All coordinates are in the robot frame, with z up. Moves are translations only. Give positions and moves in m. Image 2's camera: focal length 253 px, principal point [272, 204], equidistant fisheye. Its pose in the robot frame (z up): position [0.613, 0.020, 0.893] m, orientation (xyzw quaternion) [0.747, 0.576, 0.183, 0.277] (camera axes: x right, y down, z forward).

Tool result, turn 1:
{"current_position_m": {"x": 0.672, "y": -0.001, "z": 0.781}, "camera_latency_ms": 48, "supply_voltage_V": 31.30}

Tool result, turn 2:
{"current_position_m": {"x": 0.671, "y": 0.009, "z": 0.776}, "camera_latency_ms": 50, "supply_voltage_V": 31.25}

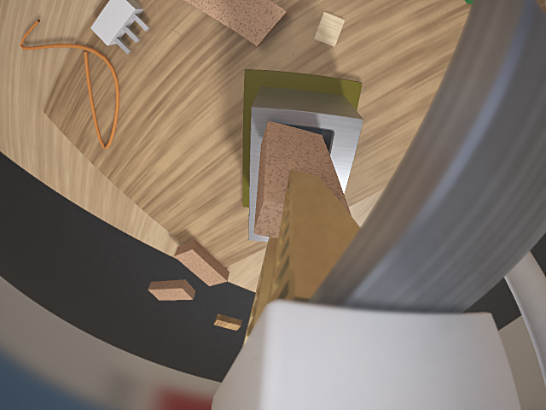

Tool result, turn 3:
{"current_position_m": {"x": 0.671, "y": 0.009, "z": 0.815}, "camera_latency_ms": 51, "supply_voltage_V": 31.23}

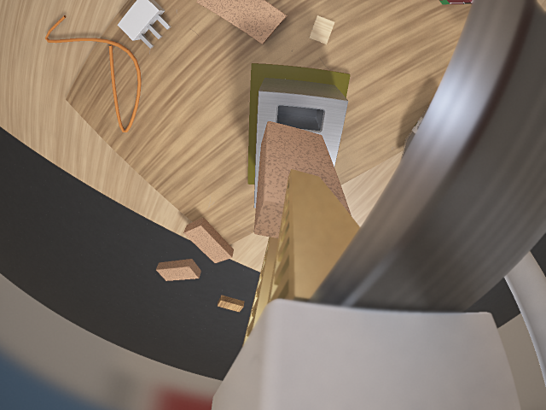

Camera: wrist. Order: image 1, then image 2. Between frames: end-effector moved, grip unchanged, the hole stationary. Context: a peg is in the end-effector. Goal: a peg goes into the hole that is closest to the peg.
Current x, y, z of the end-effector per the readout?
{"x": 0.671, "y": 0.009, "z": 0.815}

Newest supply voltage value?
31.23 V
